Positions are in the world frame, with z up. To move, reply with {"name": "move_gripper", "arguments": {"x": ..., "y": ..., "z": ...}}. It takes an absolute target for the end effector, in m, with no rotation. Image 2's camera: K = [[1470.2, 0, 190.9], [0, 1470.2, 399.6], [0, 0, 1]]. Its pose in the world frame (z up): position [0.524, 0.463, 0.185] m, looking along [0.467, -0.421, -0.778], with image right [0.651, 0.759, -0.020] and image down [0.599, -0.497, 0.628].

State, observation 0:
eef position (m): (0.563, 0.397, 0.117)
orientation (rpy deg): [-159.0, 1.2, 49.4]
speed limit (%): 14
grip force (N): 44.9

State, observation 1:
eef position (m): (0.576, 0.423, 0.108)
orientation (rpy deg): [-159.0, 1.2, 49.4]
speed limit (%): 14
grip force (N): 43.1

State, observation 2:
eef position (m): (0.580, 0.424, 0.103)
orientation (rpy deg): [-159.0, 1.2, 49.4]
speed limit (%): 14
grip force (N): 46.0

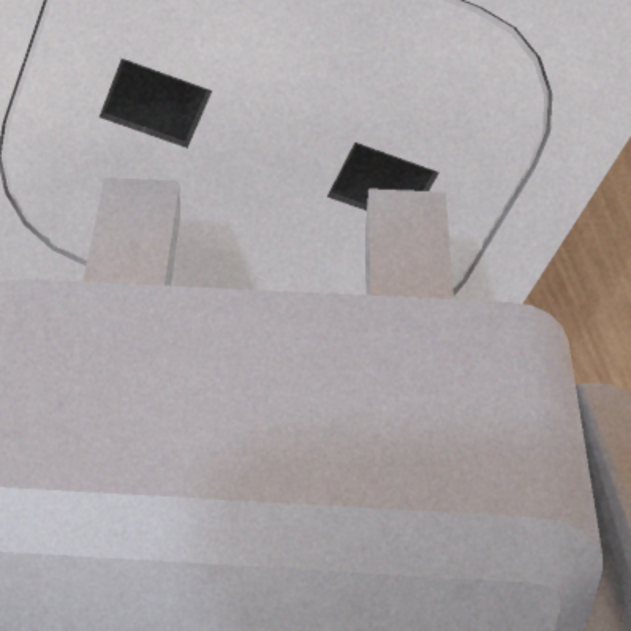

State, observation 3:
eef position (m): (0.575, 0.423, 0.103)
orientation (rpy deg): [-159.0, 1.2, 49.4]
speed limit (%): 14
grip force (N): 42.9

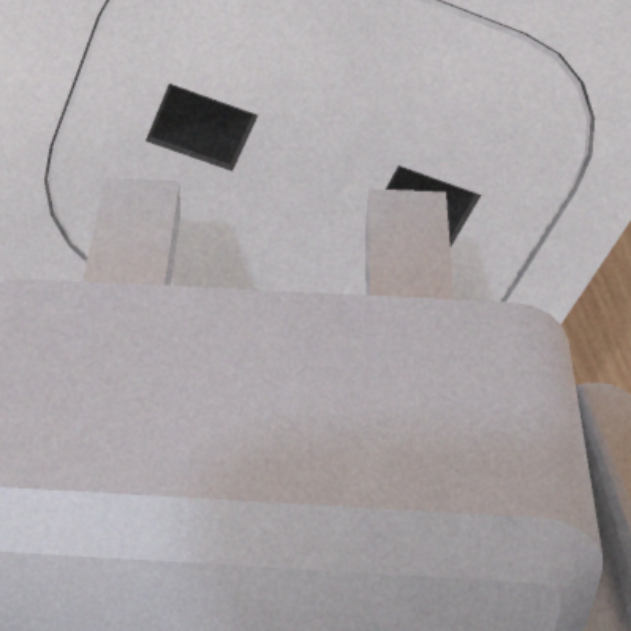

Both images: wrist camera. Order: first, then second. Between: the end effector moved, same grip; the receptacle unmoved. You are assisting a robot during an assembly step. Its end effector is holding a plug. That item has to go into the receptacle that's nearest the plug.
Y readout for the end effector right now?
0.423
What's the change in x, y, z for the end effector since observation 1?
(-0.001, 0.000, -0.005)
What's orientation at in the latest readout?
[-159.0, 1.2, 49.4]
